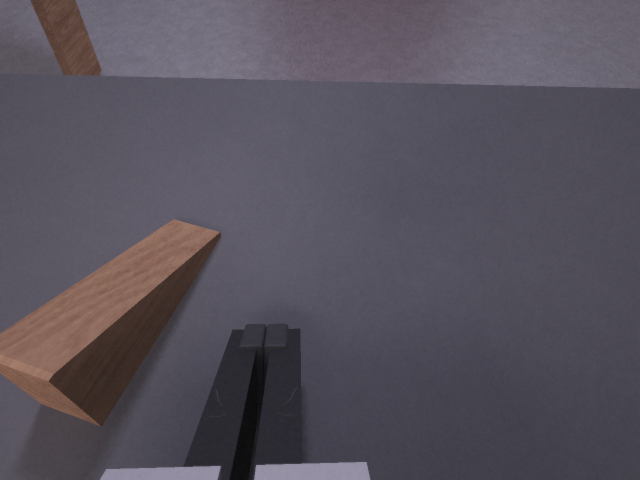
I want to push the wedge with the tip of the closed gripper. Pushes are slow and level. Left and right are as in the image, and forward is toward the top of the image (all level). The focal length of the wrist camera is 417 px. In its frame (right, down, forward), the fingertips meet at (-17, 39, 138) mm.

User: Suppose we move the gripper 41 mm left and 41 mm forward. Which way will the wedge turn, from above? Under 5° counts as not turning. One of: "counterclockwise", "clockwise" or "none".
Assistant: counterclockwise

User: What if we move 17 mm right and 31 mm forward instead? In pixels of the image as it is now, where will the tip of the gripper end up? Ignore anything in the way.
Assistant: (317, 283)

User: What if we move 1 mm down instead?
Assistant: (267, 359)
